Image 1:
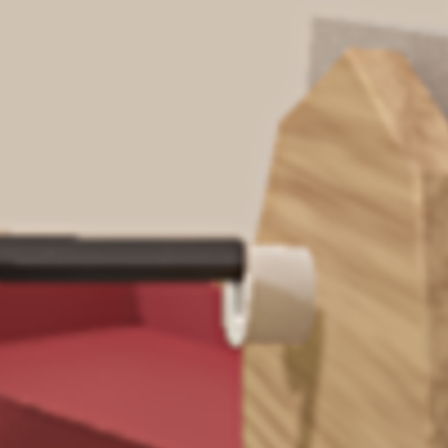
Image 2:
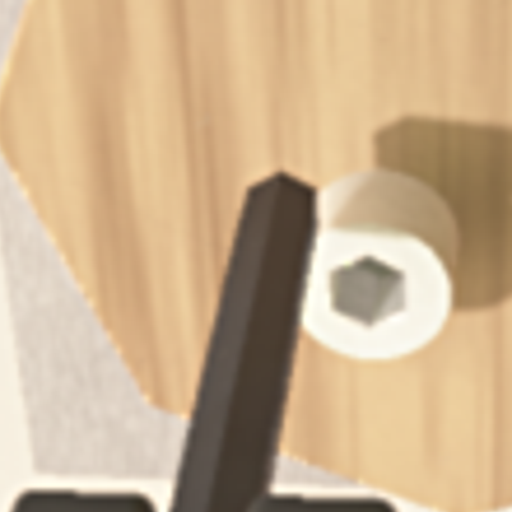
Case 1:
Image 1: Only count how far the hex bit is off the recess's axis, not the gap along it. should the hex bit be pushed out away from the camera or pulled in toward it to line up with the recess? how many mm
pushed out away from the camera, 11 mm
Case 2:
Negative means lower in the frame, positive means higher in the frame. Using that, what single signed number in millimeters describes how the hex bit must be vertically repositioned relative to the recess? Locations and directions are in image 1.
-5 mm
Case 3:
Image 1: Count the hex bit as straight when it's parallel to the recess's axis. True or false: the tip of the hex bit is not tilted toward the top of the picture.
False
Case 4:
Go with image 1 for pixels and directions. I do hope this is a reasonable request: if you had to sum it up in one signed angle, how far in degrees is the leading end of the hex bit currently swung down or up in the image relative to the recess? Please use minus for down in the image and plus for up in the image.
+2°
